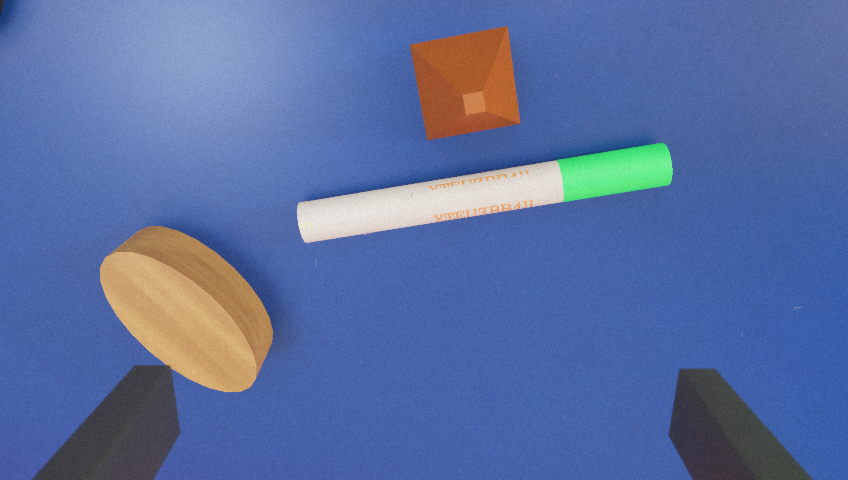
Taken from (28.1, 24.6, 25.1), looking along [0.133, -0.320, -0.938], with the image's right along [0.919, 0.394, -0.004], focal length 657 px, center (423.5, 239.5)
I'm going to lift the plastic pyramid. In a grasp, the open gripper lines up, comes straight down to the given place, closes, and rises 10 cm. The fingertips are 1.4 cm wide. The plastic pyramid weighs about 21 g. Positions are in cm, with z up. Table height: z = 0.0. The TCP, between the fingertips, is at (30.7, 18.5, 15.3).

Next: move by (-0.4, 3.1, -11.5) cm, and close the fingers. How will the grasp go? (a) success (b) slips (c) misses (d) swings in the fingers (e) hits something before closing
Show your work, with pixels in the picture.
Open fingertips: (316, 114) and (586, 116)
Their height above the table: 3.8 cm
Way in: clear.
The fingers overlap it by 0.7 cm from their tips.
Width at the pads: 1.1 cm
Once gripped, the pads press on it about 20° from head-on.
Weight: about 21 g
Center of mass: (468, 89), 0.2 cm horizontally from the middle of where it's gripped
The pads can hold that.
Answer: a

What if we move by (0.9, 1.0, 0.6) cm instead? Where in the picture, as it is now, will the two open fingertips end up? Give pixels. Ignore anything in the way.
(232, 392) and (762, 395)

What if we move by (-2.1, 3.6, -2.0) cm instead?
(157, 142) and (636, 145)

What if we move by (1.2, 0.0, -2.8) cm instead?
(276, 345) and (676, 347)
